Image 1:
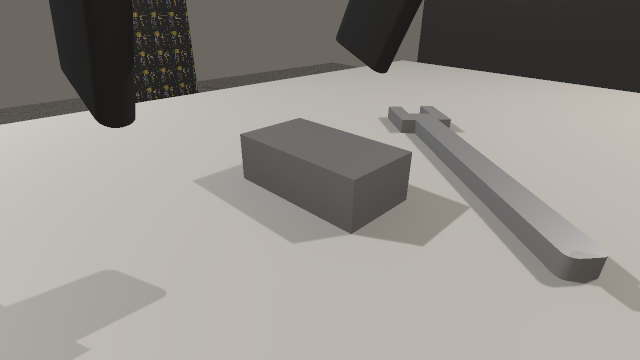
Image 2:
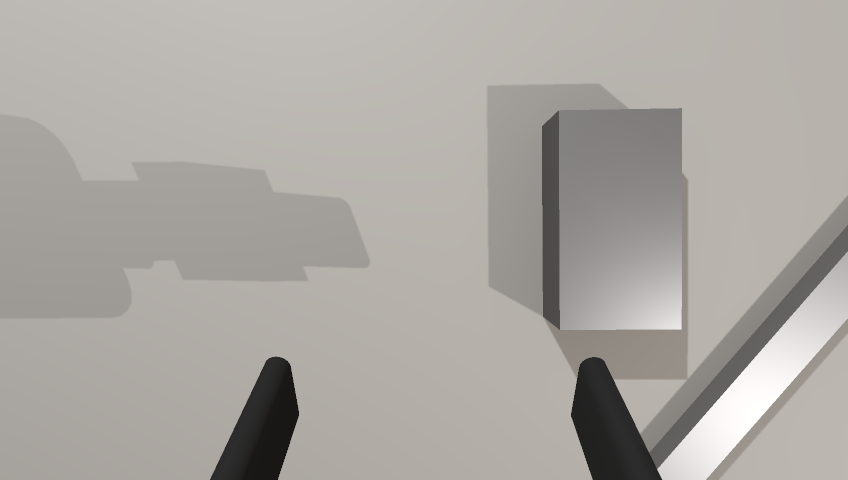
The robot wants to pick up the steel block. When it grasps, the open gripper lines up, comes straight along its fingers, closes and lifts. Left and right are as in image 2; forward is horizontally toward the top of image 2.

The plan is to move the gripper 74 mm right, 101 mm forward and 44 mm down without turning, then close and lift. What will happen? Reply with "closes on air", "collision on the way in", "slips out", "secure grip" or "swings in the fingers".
closes on air

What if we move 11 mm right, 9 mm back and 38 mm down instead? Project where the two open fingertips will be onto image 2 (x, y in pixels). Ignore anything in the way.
(358, 377) and (572, 377)

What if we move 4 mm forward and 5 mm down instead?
(300, 370) and (569, 371)

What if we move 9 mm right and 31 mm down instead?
(348, 357) and (572, 358)

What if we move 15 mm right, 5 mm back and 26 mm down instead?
(365, 378) and (597, 378)

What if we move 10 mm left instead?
(261, 388) and (539, 389)

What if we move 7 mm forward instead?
(295, 365) and (574, 365)

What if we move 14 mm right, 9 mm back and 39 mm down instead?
(366, 377) and (580, 378)
